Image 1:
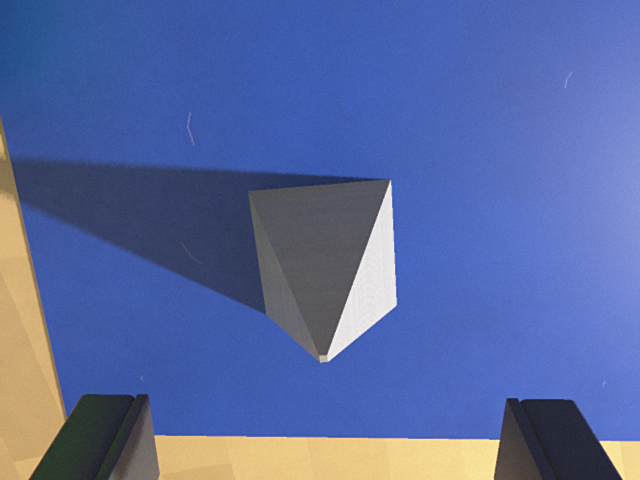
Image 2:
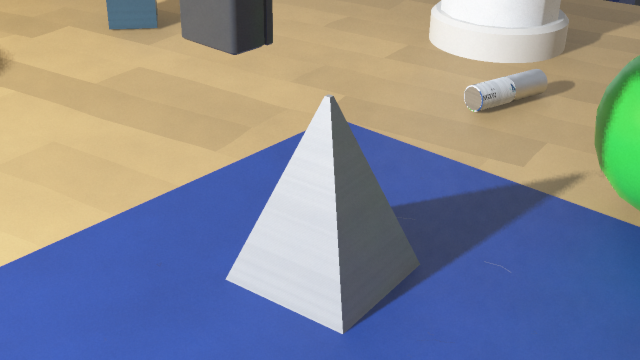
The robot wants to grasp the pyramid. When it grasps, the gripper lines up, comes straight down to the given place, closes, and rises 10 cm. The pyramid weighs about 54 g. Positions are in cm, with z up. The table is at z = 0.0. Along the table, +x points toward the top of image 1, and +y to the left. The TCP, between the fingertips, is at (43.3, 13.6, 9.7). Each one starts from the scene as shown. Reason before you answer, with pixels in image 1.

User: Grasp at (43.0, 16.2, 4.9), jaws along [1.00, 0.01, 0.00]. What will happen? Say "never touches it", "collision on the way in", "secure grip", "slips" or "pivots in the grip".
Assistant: Open fingertips: (228, 209) and (245, 423)
Their height above the table: 4.9 cm
Way in: clear.
Between the pads: nothing. They close 0.6 cm to the side of it.
Answer: never touches it

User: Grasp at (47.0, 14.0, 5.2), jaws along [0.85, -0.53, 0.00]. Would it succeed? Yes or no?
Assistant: Open fingertips: (243, 303) and (392, 79)
Their height above the table: 5.2 cm
Way in: clear.
Between the pads: nothing. They close 0.2 cm to the side of it.
Answer: No

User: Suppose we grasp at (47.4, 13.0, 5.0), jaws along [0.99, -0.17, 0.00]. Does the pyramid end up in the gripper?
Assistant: Open fingertips: (326, 302) and (381, 35)
Their height above the table: 5.0 cm
Way in: a finger hits the pyramid at (327, 354).
Answer: No

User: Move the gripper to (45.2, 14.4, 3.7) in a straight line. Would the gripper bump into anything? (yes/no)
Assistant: Path of the gripper's tip: (326, 436) to (302, 242)
Height above the table: 9.7 cm to 3.7 cm
Nothing is in the way.
Answer: no
